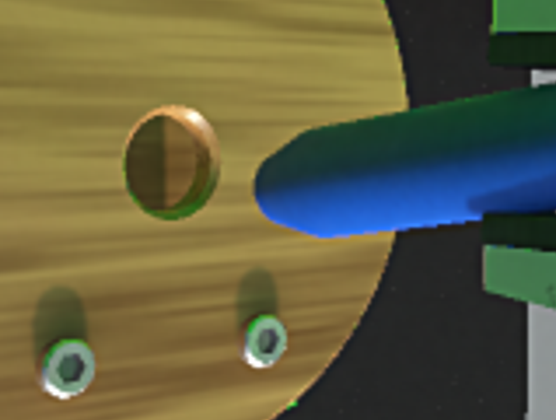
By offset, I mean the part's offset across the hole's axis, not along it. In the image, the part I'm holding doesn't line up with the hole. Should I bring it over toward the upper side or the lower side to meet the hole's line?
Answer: upper
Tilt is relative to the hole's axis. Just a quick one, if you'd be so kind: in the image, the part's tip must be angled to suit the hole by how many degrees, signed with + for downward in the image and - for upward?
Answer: -8°
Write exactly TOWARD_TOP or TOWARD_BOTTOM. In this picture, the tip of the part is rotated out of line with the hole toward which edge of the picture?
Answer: TOWARD_BOTTOM
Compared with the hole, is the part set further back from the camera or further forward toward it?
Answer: Further forward
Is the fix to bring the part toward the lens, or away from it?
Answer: Away from the lens, 3 mm.
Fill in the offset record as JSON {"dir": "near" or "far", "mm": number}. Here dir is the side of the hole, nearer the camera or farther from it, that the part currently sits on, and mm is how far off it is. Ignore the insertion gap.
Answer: {"dir": "near", "mm": 3}
